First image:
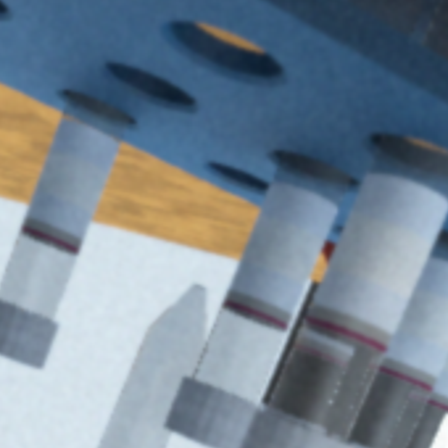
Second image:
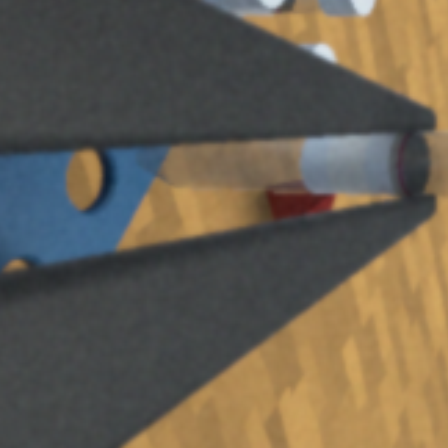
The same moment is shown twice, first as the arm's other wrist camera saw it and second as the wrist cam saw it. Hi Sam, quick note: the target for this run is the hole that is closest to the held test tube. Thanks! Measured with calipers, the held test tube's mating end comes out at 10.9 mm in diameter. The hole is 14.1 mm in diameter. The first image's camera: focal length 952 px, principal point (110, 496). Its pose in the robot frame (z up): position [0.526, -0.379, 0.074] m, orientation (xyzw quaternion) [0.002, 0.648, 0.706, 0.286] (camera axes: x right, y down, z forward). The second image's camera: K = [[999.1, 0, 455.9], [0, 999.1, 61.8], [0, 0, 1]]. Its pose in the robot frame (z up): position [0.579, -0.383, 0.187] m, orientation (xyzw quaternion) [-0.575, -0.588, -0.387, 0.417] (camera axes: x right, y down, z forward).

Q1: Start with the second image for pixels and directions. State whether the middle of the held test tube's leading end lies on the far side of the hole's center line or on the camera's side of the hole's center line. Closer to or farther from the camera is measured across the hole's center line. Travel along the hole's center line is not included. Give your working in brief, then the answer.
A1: The second image: leading end at (140, 158), hole at (92, 178)
The first image: leading end at (200, 286), hole at (241, 179)
Let g be the gap along the axis, d the offset away from the second image's camera, and s the offset downward in the second image
s ≈ -4.1 mm
In the second image it looks 8.4 mm out along the axis: 0.76 g + 0.65 d + 0.01 s = 8.4
In the first image it looks 18.4 mm out along the axis: 0.98 g + 0.17 d + 0.06 s = 18.4
Solving: g = 21.0 mm, d = -11.6 mm
Final answer: camera's side
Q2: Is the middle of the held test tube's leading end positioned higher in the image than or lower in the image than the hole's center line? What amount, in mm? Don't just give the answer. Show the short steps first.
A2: Leading end at (140, 158), hole at (92, 178)
Gap along the axis ≈ 21.1 mm
Pushed straight in, it lands at (53, 157)
Its miss has a component of 19.8 px up in the image
Scale that way ≈ 4.88 px/mm
Offset = 19.8 / 4.88 = 4.1 mm
Final answer: higher, 4.1 mm
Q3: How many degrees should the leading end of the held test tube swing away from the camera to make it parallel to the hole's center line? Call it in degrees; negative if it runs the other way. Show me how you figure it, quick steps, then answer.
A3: If it were straight, the held test tube would be seen about 52° from end-on
It's seen about 50° from end-on
Its rear end leans 52 - 50 = 2° towards the camera, so its leading end points away from the camera
Final answer: -2
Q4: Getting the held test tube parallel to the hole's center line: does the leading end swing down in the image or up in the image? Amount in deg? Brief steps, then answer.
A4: Leading end at (140, 158)
50 mm back along its center line: (369, 163)
If it were straight, that would be at (374, 161)
The difference has a component of 2.1 px down in the image
At about 5.74 px/mm, that's 2.1 / 5.74 = 0.4 mm
Its rear end leans asin(0.4 / 50) = 0° that way
Final answer: 0 deg
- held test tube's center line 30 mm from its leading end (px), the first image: (131, 447)
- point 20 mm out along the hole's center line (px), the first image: (199, 285)
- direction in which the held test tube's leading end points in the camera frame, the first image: [0.39, -0.91, -0.13]
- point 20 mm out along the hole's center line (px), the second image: (171, 179)
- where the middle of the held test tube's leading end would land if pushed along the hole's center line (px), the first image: (248, 167)
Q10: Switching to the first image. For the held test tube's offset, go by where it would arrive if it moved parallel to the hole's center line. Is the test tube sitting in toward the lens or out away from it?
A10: in
